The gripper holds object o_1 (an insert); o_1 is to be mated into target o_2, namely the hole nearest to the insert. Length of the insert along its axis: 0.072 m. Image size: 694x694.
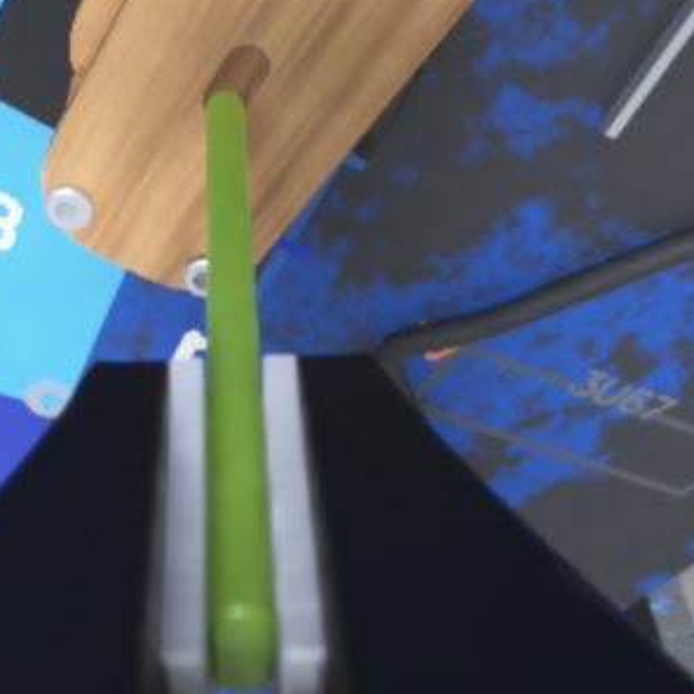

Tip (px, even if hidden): (225, 129)
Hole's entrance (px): (235, 84)
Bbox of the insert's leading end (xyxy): [211, 94, 239, 161]
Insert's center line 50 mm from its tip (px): (234, 420)
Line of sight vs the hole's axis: 29°
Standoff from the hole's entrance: 7.9 mm
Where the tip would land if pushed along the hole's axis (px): (225, 92)
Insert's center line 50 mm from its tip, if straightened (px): (222, 470)
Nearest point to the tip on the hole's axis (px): (235, 121)
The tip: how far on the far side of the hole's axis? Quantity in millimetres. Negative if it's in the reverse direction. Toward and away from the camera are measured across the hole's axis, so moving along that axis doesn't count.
0.9
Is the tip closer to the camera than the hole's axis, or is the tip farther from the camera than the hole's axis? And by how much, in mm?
Farther, 0.9 mm
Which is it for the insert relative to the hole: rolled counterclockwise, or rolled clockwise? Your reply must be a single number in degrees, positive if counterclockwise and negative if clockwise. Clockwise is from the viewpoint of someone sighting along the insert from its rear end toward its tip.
34
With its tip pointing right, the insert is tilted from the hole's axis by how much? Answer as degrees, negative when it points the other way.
-1
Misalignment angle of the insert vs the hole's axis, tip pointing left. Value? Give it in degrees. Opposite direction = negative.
1
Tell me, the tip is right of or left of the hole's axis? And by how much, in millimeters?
Left, 1.2 mm
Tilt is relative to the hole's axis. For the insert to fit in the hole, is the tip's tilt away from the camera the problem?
Yes
